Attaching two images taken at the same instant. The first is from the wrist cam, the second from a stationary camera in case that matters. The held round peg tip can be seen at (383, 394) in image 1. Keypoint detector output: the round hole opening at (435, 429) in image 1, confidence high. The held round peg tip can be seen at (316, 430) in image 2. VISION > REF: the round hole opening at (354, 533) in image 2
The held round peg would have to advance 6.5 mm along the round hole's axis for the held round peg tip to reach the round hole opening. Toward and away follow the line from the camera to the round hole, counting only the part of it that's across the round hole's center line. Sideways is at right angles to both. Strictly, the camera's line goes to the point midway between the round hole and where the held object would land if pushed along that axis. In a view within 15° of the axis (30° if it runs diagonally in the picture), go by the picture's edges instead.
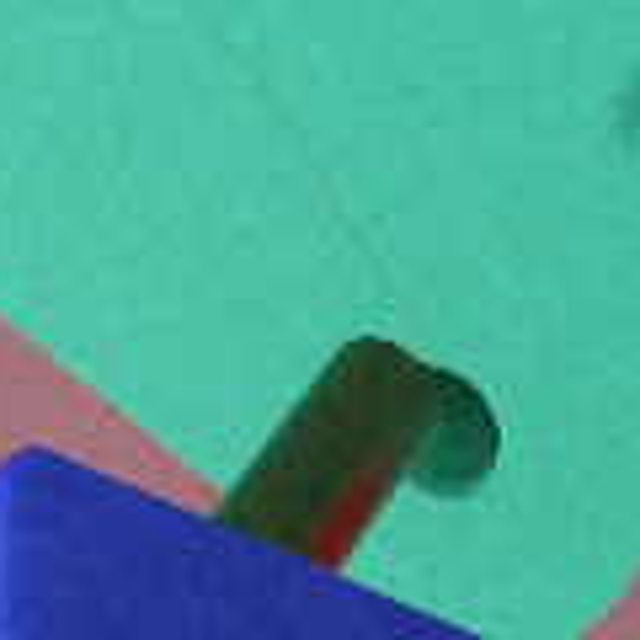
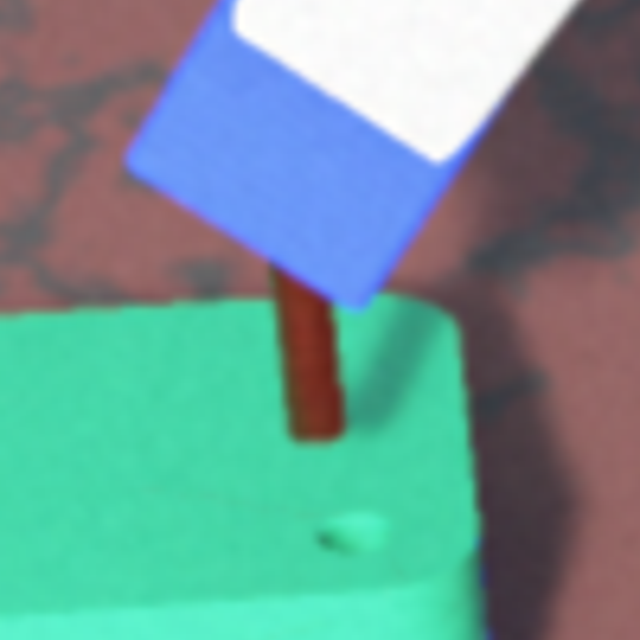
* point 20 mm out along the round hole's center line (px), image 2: (333, 295)
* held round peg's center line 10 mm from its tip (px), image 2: (304, 313)
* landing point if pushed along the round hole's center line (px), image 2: (324, 506)
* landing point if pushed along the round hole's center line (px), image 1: (442, 311)

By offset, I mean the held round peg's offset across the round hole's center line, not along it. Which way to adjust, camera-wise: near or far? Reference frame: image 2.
Near.

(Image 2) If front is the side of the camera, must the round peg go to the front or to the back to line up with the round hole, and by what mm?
To the front, 4.9 mm.

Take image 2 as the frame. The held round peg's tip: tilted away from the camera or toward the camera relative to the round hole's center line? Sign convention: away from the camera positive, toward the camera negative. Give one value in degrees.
1

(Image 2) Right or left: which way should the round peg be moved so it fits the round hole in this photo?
right

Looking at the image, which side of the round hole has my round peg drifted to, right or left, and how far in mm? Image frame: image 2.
Left, 2.2 mm
